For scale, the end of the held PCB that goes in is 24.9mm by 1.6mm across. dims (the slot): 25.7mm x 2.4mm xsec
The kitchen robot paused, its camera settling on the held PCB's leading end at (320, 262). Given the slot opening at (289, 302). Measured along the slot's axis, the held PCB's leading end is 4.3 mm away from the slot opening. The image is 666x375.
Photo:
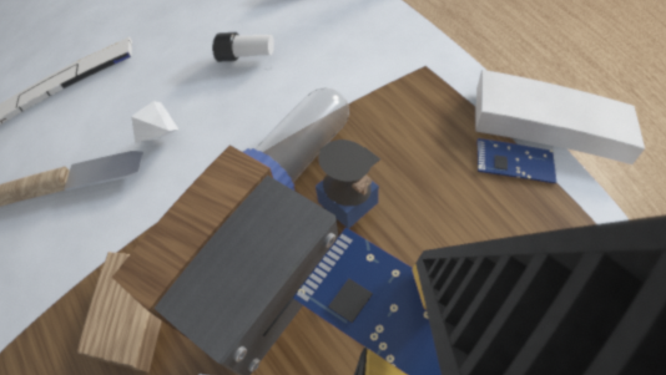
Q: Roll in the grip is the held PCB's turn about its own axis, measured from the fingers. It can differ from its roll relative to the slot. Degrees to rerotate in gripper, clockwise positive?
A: -27°

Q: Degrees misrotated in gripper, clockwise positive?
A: +27°

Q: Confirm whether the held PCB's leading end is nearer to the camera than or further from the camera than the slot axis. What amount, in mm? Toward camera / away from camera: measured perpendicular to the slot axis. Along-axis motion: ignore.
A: Nearer, 10 mm

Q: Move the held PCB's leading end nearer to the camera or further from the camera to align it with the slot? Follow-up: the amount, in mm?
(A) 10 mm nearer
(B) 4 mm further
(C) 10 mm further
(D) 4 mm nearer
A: C

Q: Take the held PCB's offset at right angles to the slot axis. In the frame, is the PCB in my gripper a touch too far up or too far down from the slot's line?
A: up

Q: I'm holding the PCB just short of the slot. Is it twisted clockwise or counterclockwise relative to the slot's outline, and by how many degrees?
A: Counterclockwise, 4 degrees.
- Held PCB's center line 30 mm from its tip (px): (410, 320)
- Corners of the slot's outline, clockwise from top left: (314, 268), (315, 271), (264, 337), (262, 335)
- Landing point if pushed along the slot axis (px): (307, 254)
